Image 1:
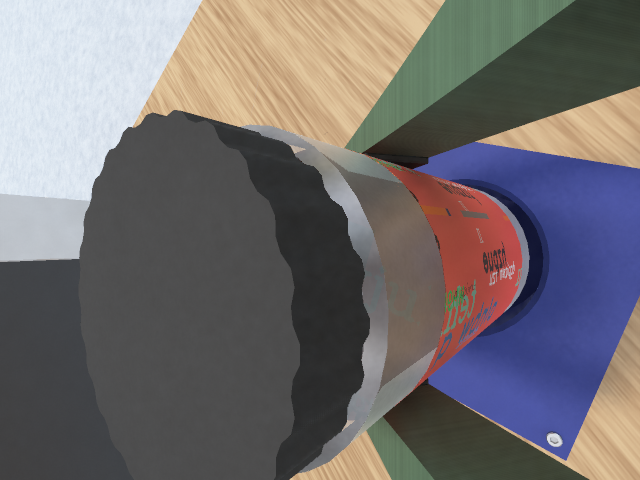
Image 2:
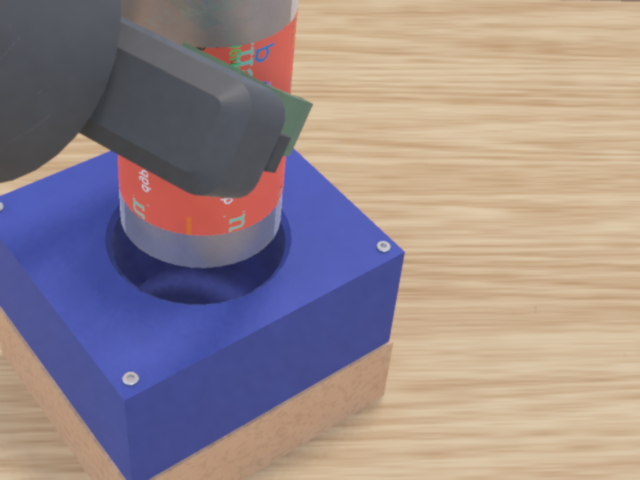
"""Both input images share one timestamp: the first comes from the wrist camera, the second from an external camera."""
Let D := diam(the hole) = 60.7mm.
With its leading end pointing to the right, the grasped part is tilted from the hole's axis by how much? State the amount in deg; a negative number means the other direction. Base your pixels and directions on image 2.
-1
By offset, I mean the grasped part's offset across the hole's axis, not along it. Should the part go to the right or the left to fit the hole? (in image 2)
It should go to the left.
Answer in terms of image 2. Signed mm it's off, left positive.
-1 mm
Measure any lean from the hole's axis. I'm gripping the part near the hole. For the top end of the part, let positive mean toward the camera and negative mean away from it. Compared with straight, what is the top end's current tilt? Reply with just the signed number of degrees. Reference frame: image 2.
-4
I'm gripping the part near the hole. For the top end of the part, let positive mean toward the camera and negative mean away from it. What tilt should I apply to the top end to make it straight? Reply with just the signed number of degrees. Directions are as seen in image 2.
4
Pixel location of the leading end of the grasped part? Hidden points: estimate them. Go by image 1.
[450, 256]
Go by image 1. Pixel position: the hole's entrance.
[456, 258]
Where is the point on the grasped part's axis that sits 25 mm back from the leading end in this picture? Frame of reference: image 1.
[425, 261]
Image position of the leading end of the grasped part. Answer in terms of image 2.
[201, 217]
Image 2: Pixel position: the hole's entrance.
[199, 235]
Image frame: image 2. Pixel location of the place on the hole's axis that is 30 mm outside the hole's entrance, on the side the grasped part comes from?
[198, 171]
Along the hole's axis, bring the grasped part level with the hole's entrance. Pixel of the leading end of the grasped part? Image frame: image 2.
[201, 236]
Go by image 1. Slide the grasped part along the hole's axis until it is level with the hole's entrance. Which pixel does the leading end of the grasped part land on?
[456, 255]
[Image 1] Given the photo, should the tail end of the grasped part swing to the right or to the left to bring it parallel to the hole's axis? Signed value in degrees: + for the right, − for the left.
+4
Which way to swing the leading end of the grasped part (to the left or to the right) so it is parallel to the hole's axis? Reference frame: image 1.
left
